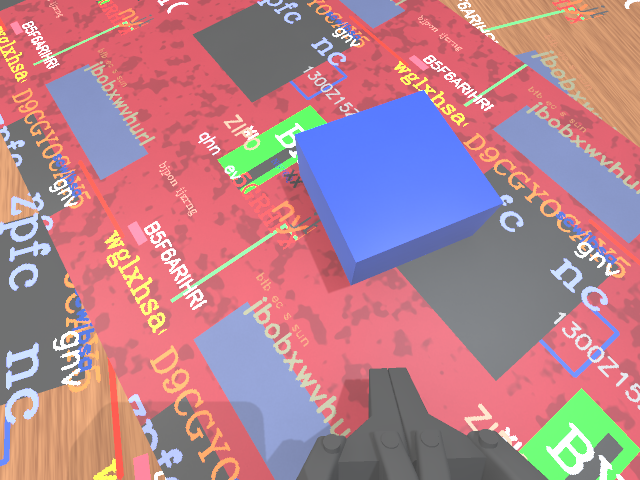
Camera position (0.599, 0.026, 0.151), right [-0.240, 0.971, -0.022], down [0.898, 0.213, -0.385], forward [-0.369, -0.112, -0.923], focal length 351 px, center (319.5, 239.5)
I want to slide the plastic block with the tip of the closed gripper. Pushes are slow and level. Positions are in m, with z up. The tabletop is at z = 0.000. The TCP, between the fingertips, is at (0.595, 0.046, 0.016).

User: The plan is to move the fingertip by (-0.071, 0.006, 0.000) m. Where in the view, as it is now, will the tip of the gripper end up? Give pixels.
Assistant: (429, 218)

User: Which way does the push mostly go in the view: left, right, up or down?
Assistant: up

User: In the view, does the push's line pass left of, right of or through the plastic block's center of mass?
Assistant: Right of it

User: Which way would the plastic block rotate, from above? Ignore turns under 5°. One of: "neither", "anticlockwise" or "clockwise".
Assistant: anticlockwise

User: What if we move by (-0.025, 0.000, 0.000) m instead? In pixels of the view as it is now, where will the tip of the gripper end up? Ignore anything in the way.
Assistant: (397, 321)
